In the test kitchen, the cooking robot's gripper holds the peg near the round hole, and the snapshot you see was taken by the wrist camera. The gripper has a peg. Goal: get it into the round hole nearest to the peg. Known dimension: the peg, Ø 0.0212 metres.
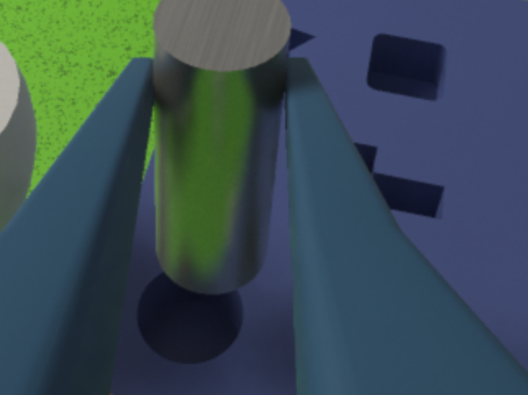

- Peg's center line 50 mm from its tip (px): (220, 58)
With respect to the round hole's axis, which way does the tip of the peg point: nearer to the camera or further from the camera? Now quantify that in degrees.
Nearer, 4°
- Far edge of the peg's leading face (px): (213, 199)
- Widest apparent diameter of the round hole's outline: 107 px
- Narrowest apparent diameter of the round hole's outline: 99 px
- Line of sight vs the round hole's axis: 27°
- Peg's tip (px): (212, 244)
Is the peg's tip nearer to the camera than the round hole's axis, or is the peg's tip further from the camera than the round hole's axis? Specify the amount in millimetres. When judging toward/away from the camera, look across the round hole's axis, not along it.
Further, 3.1 mm
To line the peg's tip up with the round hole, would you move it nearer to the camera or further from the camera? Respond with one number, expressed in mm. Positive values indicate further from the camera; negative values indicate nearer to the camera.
-3.1
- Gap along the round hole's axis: 20.7 mm
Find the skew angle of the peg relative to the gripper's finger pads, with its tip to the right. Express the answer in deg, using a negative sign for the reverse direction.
-3
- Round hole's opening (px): (190, 312)
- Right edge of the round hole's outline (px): (243, 313)
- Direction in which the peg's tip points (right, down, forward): [-0.05, 0.76, 0.64]
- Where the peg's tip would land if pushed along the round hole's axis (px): (209, 298)
